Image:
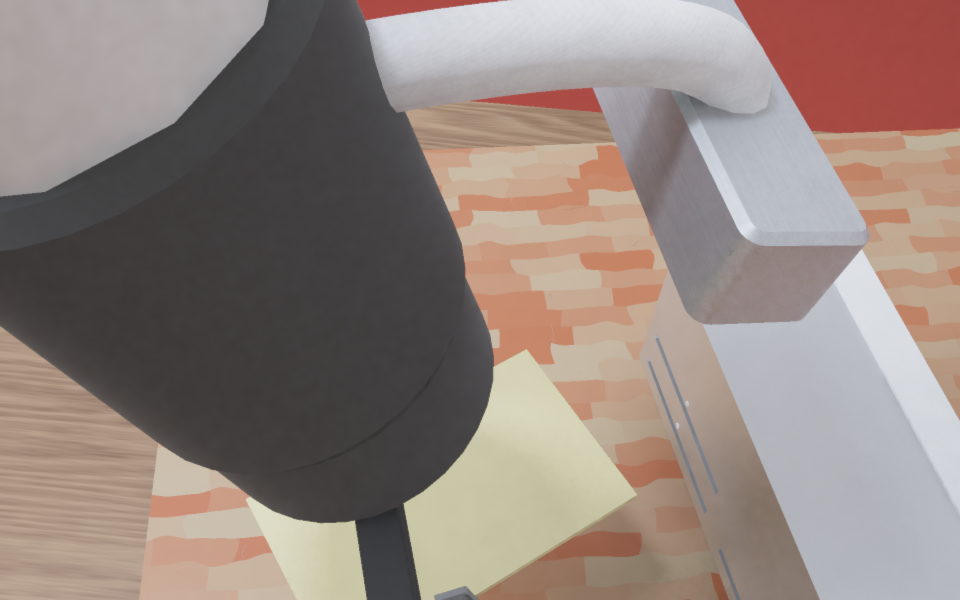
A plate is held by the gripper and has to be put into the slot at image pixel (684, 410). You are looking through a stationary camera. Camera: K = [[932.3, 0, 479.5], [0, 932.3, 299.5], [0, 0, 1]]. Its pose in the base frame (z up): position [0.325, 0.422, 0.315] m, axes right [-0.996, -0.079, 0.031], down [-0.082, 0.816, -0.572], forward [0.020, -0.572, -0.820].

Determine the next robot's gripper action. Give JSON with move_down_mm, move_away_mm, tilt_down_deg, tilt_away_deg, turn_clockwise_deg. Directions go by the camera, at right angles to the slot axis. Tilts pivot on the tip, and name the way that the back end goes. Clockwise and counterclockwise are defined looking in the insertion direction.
{"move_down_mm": 3.1, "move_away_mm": 11.0, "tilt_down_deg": -18, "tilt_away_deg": 8, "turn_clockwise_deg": 0}
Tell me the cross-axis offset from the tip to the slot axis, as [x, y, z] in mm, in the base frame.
[0.6, -1.8, -11.2]
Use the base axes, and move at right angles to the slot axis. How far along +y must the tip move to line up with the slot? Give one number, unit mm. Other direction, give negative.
-1.8
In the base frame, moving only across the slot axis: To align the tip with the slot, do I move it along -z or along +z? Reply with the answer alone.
-z
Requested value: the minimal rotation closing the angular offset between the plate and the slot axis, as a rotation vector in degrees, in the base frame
[0, -1, -20]
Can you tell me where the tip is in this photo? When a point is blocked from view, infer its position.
[579, 420]
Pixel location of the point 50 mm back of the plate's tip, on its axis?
[441, 499]
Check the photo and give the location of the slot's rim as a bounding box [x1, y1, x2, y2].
[655, 333, 718, 495]
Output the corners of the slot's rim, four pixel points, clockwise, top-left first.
[656, 333], [718, 491], [715, 495], [655, 338]
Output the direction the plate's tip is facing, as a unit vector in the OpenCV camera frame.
[0.85, -0.43, 0.31]
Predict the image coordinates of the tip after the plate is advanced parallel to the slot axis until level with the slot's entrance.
[694, 398]
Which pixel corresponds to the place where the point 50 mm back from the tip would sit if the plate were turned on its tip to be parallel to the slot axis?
[421, 449]
